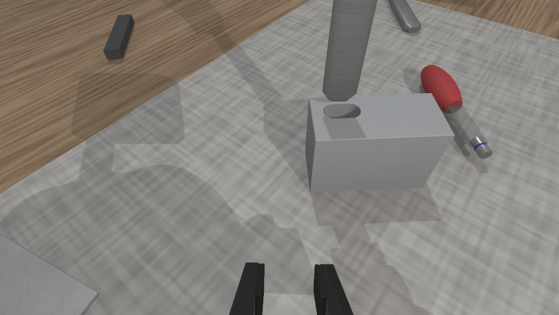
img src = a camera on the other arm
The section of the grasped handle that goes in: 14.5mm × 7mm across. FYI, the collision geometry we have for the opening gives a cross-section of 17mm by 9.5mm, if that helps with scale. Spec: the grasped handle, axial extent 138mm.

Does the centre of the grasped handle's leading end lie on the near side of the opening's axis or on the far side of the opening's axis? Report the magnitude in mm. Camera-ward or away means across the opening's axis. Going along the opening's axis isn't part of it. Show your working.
Lower end at (338, 98), opening at (341, 110)
Gap along the axis ≈ 7.2 mm
Pushed straight in, it lands at (336, 110)
Its miss has a component of 1.0 px to the near side
Scale that way ≈ 1.5 px/mm
Offset = 1.0 / 1.5 = 0.7 mm
So: near side, 0.7 mm
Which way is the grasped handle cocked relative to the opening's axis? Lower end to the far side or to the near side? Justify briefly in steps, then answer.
Lower end at (338, 98)
30 mm back along its center line: (349, 31)
If it were straight, that would be at (349, 32)
The difference has a component of 1.7 px to the far side
At about 1.44 px/mm, that's 1.7 / 1.44 = 1.2 mm
Its top leans asin(1.2 / 30) = 2° that way, so its lower end points to the near side
So: near side
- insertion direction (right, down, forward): [0.02, 0.64, 0.77]
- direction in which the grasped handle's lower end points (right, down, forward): [0.00, 0.66, 0.75]
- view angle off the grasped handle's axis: 53°
